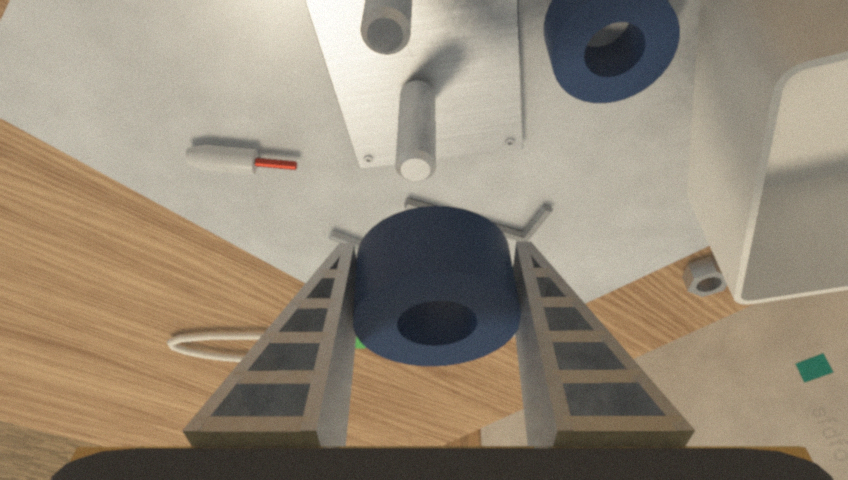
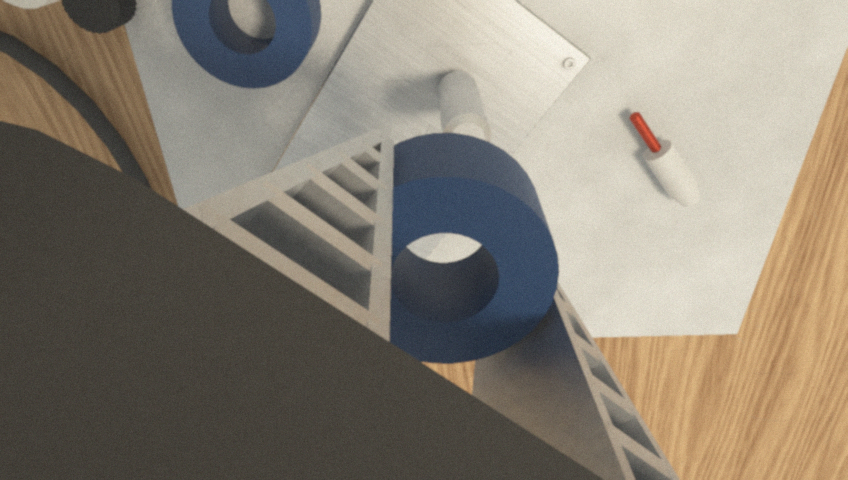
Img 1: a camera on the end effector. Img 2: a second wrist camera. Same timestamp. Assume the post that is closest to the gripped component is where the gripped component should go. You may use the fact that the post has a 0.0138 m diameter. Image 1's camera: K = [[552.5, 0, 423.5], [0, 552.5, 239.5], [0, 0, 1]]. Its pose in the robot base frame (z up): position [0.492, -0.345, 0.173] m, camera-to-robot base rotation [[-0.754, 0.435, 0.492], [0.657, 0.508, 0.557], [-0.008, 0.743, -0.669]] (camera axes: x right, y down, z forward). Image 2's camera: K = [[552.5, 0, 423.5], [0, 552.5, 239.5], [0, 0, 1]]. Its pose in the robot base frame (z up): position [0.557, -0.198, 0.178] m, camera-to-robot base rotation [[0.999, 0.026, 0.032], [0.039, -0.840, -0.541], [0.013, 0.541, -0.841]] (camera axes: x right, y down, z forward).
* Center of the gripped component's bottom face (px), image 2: (443, 223)
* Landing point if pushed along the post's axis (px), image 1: (432, 154)

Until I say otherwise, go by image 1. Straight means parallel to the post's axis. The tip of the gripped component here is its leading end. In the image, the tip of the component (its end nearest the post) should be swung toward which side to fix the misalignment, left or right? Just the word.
right
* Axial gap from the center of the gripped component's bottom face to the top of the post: 44 mm

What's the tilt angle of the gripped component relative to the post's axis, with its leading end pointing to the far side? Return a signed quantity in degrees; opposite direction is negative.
0
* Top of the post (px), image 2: (467, 139)
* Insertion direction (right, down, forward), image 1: [0.01, -0.74, 0.67]
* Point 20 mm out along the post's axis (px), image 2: (473, 170)
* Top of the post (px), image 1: (415, 170)
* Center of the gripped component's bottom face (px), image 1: (433, 259)
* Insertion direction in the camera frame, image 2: [-0.01, -0.54, 0.84]

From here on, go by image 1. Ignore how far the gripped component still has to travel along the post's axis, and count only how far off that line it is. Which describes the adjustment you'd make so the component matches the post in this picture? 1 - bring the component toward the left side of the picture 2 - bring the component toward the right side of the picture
1
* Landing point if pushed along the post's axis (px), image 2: (436, 142)
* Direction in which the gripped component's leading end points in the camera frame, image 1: [-0.04, -0.74, 0.67]
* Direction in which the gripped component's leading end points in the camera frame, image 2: [0.02, -0.52, 0.86]
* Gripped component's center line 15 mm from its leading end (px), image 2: (444, 262)
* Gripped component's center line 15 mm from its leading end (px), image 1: (436, 305)
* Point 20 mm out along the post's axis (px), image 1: (414, 213)

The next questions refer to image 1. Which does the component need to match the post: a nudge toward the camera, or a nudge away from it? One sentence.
It needs a nudge away from the camera.

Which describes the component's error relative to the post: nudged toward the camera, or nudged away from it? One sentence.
It's nudged toward the camera.
